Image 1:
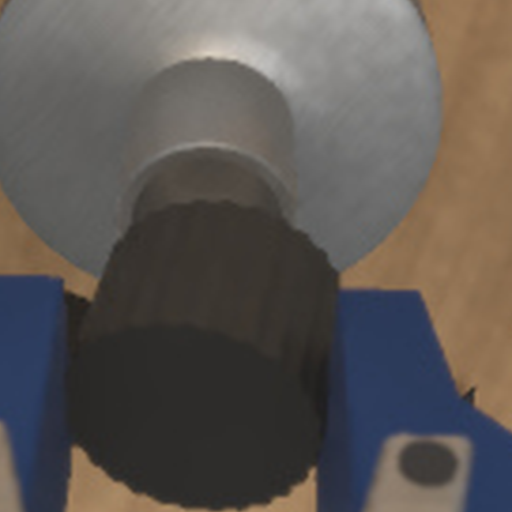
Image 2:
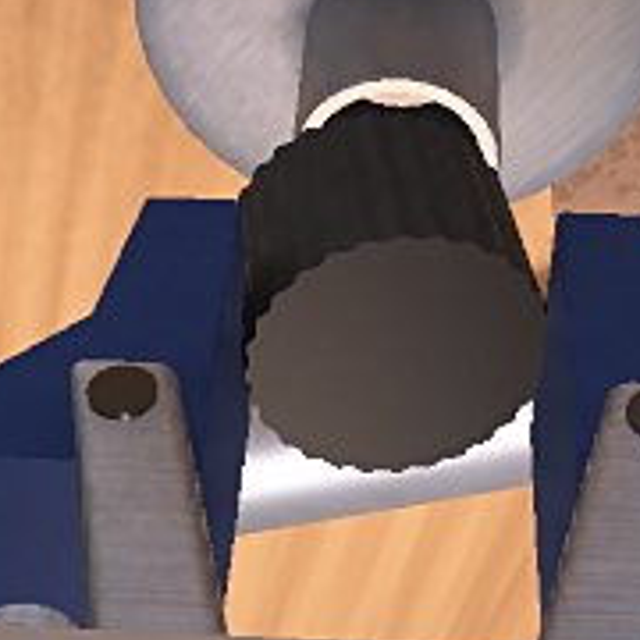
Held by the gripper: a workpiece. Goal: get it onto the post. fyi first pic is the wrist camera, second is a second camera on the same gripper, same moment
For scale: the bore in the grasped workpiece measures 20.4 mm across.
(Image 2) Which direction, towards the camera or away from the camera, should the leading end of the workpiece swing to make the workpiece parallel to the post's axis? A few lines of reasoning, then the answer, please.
If it were straight, the workpiece would be seen about 42° from end-on
It's seen about 37° from end-on
Its rear end leans 42 - 37 = 5° towards the camera, so its leading end points away from the camera
=> Towards
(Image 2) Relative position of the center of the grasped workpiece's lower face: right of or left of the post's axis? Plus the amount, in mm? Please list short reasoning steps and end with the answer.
Leading end at [369, 232], post at [395, 161]
Gap along the axis ≈ 11.3 mm
Pushed straight on, it lands at [374, 149]
Its miss has a component of 22.3 px left
Scale that way ≈ 10.91 px/mm
Offset = 22.3 / 10.91 = 2.0 mm
=> Left, 2.0 mm
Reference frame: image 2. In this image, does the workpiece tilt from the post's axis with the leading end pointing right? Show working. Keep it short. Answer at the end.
Leading end at [369, 232]
10 mm back along its center line: [386, 304]
If it were straight, that would be at [364, 313]
The difference has a component of 21.3 px right
At about 12.26 px/mm, that's 21.3 / 12.26 = 1.7 mm
Its rear end leans asin(1.7 / 10) = 10° that way, so its leading end points left
=> No
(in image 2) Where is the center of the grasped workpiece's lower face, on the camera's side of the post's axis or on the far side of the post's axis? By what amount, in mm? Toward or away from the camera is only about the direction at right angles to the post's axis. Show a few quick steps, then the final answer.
Image 2: leading end at [369, 232], post at [395, 161]
Image 1: leading end at [225, 298], post at [207, 223]
Let g be the gap along the axis, d the offset away from image 2's camera, and s the offset to the right in image 2
s ≈ -2.0 mm
In image 2 it looks 6.1 mm out along the axis: 0.63 g + 0.78 d + 0.01 s = 6.1
In image 1 it looks 7.2 mm out along the axis: 0.54 g - 0.84 d - 0.02 s = 7.2
Solving: g = 11.3 mm, d = -1.3 mm
=> Camera's side, 1.3 mm
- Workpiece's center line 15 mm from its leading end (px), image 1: [194, 405]
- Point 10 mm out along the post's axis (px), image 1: [205, 279]
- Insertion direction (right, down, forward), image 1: [0.05, -0.63, 0.78]
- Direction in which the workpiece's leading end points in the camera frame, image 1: [0.23, -0.69, 0.69]
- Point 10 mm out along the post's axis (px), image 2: [392, 234]
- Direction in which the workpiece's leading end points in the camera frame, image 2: [-0.12, -0.62, 0.77]
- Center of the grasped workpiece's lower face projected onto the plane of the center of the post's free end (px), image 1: [226, 235]
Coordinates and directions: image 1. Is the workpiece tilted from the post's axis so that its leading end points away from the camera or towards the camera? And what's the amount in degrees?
Towards, 6°
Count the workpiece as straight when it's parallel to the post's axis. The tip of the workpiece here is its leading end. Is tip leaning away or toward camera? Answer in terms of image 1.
toward
